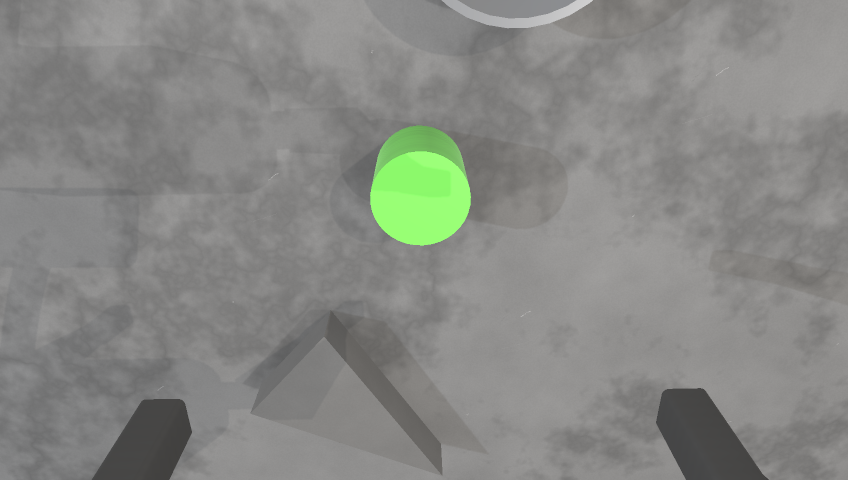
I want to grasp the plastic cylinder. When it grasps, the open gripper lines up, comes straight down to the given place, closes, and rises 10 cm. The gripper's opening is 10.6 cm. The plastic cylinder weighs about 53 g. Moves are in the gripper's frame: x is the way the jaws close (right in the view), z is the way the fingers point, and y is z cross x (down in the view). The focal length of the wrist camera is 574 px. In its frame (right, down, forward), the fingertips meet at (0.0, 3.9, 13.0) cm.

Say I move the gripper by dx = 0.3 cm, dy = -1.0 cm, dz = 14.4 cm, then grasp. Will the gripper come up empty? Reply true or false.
false

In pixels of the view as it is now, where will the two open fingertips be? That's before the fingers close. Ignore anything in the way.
(307, 171) and (545, 167)

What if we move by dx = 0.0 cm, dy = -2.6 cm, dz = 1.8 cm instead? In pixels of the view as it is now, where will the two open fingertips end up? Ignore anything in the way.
(196, 276) and (645, 268)

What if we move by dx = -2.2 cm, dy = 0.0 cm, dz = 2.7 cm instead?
(143, 347) and (539, 339)

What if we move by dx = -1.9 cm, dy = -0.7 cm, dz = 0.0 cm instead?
(98, 394) and (578, 385)

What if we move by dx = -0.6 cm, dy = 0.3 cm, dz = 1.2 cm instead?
(186, 390) and (614, 381)

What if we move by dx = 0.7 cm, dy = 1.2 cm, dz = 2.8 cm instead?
(257, 378) and (638, 370)

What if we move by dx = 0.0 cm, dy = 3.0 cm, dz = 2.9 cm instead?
(243, 426) and (604, 418)

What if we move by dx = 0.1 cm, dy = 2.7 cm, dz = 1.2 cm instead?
(229, 462) and (630, 454)

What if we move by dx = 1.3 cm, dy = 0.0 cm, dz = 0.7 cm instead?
(252, 394) and (699, 385)
